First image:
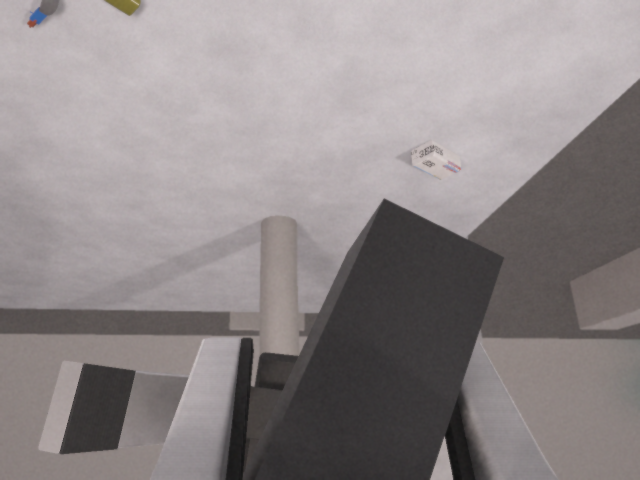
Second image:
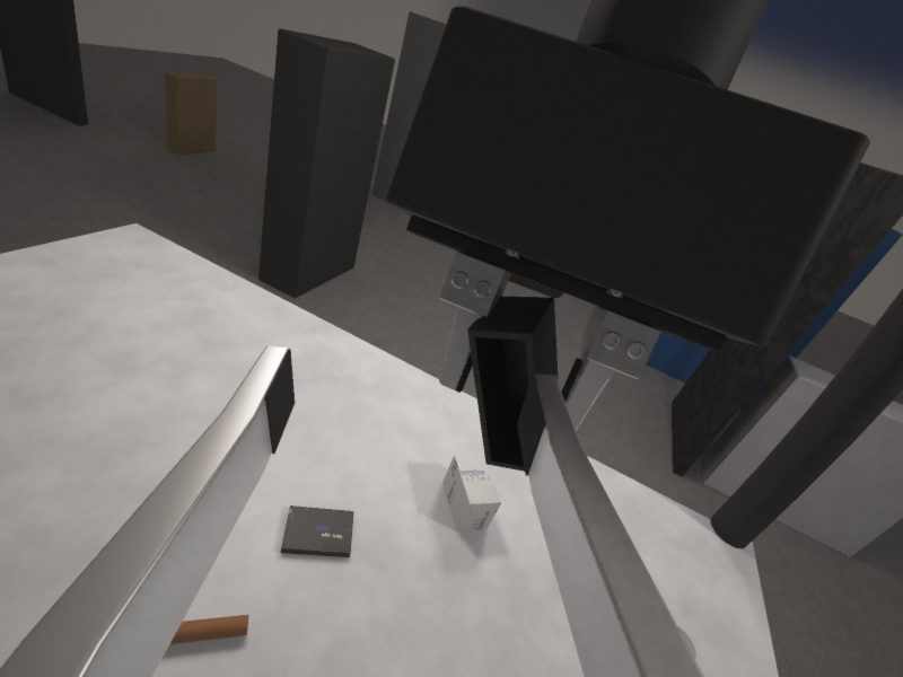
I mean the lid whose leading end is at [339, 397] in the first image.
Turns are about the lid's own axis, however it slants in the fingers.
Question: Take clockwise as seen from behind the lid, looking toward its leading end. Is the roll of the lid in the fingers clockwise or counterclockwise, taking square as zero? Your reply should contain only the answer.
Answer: Clockwise
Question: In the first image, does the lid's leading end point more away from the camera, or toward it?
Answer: Away
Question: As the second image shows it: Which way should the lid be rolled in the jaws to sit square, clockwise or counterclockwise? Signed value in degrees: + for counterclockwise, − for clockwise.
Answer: -25
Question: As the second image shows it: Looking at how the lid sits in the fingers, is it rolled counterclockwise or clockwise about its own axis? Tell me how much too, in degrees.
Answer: Counterclockwise, 25°
